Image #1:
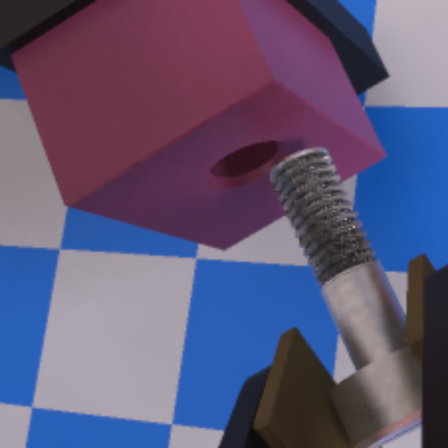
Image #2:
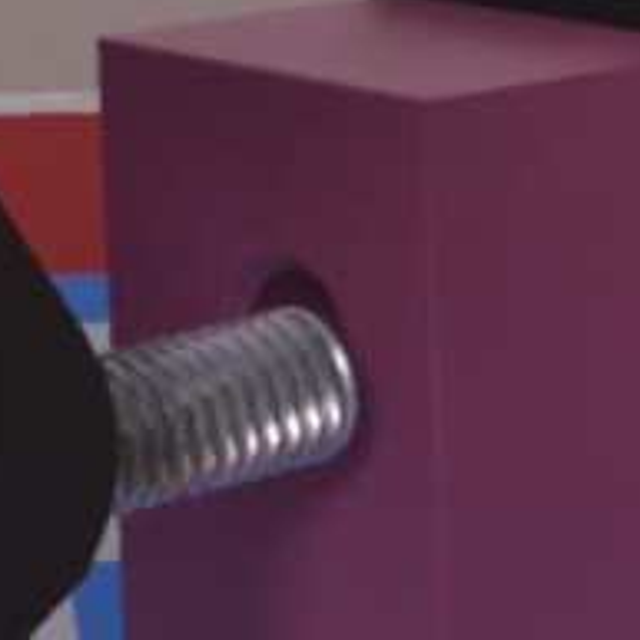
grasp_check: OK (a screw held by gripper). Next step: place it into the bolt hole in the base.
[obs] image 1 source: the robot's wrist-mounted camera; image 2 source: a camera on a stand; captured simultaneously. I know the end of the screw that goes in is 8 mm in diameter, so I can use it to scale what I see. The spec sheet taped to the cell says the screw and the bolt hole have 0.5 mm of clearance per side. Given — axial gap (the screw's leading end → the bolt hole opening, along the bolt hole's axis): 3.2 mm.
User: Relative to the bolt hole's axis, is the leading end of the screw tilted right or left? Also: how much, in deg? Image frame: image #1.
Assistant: 0 deg
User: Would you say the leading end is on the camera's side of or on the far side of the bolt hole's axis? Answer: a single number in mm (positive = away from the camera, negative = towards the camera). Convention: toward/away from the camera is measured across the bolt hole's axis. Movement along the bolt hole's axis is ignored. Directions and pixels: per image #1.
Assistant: -2.2
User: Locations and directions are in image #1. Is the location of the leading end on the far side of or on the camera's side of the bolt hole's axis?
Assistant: camera's side
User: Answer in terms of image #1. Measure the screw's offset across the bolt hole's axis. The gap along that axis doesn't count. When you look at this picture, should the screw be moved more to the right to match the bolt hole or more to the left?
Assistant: left
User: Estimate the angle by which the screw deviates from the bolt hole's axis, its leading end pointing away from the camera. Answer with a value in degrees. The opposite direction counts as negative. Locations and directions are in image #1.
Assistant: -3
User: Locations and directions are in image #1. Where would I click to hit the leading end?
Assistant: (297, 162)
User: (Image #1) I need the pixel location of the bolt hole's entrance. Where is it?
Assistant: (247, 165)
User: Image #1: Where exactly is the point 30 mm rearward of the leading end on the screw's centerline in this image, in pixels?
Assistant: (403, 390)
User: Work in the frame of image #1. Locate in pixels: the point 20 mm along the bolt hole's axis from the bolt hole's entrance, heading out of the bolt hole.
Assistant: (310, 309)
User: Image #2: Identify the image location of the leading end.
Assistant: (310, 381)
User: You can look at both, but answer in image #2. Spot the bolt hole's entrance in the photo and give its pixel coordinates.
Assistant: (286, 356)
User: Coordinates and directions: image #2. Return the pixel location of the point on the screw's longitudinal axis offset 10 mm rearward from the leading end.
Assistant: (150, 423)
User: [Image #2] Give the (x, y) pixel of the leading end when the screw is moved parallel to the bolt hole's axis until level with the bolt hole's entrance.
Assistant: (360, 371)
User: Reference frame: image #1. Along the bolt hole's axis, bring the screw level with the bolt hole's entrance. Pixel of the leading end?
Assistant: (287, 140)
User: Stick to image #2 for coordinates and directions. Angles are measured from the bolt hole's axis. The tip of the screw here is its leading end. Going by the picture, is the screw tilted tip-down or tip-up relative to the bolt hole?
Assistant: tip-up
